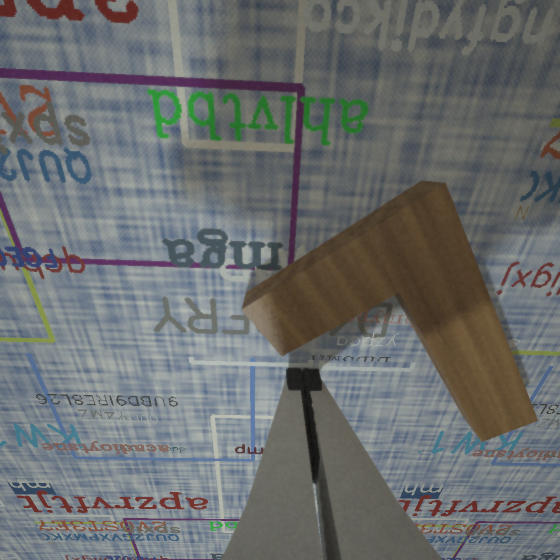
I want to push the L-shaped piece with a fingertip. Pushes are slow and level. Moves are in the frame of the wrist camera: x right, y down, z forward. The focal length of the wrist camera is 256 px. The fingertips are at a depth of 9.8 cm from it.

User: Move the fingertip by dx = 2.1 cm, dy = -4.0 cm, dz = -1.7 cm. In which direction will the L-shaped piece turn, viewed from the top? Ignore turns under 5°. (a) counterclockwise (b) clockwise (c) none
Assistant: b

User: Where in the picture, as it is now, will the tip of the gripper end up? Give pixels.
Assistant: (374, 274)

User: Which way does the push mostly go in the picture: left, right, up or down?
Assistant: up

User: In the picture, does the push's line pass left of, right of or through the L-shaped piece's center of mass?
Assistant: Left of it

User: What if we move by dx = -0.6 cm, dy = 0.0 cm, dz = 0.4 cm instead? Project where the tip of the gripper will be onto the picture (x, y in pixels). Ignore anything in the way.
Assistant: (285, 375)
